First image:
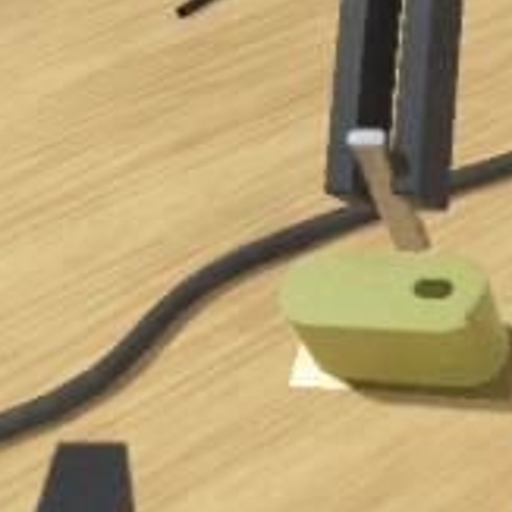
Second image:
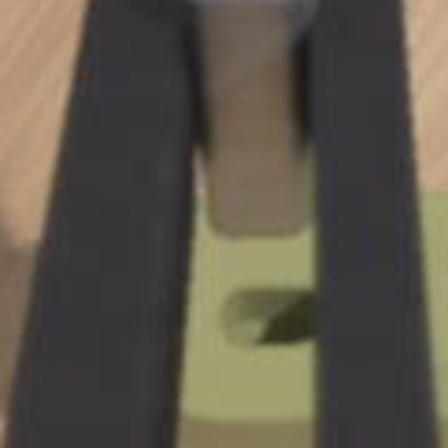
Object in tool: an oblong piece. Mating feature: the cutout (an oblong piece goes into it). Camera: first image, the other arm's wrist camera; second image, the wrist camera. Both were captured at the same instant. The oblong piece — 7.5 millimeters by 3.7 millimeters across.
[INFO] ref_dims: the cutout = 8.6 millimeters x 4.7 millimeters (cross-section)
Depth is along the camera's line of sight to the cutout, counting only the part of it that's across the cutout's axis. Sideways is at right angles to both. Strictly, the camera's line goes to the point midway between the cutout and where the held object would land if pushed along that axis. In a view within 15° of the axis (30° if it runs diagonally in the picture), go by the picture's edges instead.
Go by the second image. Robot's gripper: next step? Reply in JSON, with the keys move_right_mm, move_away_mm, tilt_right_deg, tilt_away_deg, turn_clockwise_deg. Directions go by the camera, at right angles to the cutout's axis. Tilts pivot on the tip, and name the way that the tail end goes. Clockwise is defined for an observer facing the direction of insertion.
{"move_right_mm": 0.3, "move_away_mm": -1.0, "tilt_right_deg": 0, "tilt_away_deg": 0, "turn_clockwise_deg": 1}
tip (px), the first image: [413, 245]
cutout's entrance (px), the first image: [433, 287]
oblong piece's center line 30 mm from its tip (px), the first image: [373, 154]
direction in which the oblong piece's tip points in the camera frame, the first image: [0.16, 0.47, 0.86]
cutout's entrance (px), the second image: [271, 314]
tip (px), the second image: [260, 216]
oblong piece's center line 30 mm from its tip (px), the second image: [245, 13]
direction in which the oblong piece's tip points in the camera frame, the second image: [-0.11, 0.55, 0.83]
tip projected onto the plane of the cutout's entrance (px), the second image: [266, 302]
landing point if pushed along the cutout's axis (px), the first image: [434, 291]
